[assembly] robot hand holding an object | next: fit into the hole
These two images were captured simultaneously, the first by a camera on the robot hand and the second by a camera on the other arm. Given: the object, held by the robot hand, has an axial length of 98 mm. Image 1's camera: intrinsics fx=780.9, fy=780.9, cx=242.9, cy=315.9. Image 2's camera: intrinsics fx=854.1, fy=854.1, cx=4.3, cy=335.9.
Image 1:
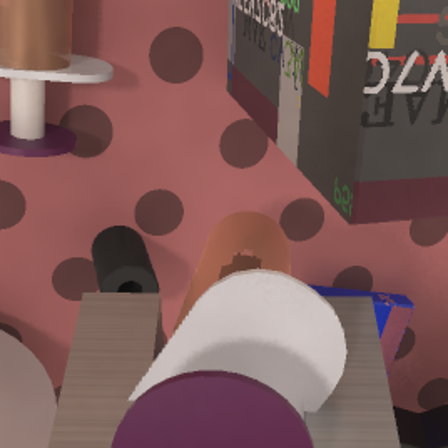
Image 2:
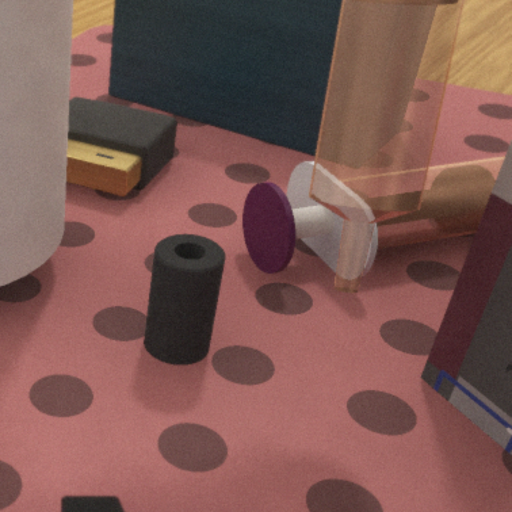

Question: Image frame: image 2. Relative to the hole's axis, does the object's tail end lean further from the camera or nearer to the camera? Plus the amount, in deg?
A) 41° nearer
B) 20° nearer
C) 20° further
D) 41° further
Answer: C

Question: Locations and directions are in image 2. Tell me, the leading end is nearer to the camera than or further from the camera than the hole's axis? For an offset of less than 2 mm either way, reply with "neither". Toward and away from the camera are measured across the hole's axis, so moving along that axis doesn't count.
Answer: Nearer

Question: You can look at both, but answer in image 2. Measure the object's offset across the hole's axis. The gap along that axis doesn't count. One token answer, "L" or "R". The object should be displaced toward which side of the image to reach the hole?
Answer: L

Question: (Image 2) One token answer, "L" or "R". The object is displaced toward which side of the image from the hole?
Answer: R
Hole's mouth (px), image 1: (130, 292)
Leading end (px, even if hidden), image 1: (250, 235)
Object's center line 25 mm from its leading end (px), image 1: (245, 267)
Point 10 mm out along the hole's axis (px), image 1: (136, 315)
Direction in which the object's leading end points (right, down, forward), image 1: [0.05, -0.33, 0.94]
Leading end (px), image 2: (346, 289)
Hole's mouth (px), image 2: (190, 251)
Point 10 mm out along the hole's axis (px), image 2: (197, 203)
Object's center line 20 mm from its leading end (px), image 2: (369, 167)
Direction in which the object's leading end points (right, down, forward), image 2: [-0.07, 0.95, 0.30]
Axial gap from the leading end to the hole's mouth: 4 mm
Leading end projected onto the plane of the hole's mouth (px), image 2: (339, 311)
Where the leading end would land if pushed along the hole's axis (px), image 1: (245, 227)
